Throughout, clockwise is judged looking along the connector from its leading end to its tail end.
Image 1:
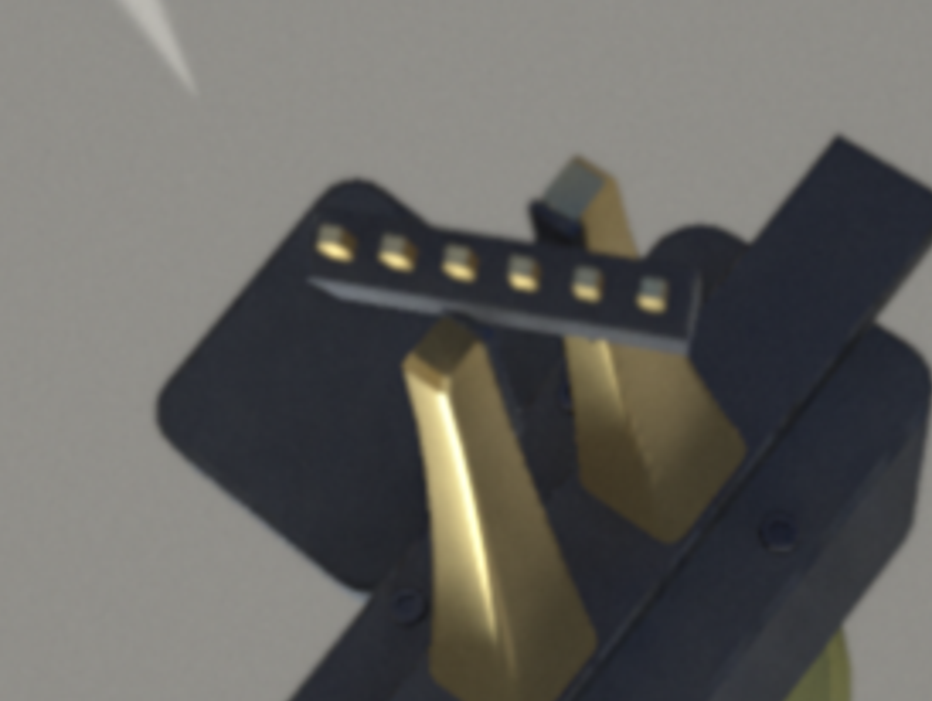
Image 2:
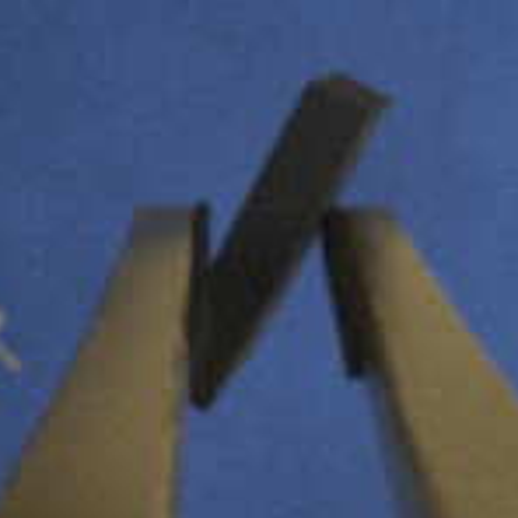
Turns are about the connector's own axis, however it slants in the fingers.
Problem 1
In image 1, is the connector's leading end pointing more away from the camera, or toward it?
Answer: Toward
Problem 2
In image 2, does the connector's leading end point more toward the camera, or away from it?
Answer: Away
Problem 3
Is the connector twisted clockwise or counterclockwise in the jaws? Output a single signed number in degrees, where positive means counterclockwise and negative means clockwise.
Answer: +27
